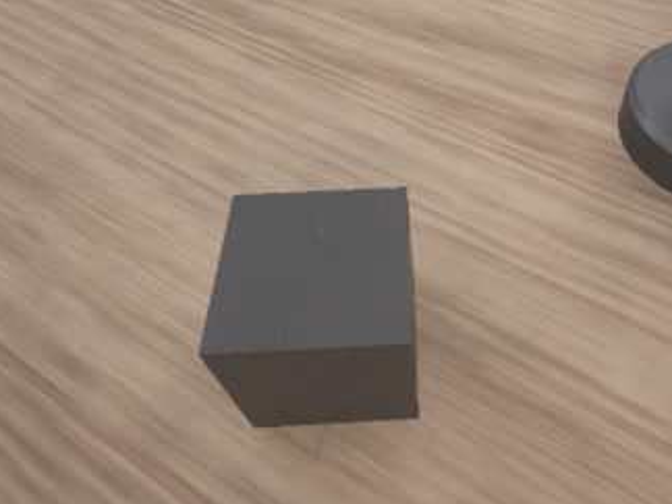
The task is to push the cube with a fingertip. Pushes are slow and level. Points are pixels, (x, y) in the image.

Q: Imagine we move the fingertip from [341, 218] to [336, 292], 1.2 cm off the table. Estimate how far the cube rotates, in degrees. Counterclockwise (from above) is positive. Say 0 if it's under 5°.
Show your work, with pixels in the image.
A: In the image, it goes mostly down.
The center of mass is at [328, 310]. Projected to the push's height, it's at [335, 330].
The push's line passes through the center of mass.
Pushing down, through the center of mass, slides it with almost no turn.
Answer: 0
